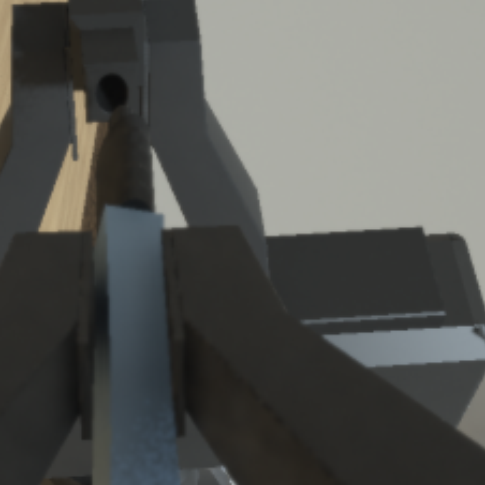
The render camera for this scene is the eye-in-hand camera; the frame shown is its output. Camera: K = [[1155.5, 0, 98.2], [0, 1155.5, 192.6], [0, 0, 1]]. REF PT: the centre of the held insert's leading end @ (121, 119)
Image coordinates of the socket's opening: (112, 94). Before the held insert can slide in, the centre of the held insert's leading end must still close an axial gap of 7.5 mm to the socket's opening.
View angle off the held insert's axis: 35°
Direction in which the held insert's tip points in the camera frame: [0.00, -0.62, 0.79]
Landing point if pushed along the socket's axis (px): (118, 88)
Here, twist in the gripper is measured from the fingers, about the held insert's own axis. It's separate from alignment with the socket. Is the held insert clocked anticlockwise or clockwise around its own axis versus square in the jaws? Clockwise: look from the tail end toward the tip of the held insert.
Clockwise
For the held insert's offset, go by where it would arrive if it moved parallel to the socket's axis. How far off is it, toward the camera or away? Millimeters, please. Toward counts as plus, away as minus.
+0.9 mm
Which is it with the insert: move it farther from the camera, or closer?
Move it farther from the camera, 0.9 mm.
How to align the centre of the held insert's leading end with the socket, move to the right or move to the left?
Left
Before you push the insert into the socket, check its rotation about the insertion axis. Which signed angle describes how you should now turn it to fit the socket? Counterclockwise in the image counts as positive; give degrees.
+14°
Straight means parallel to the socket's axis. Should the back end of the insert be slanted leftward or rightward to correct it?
It should be slanted rightward.
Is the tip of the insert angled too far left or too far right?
Too far right
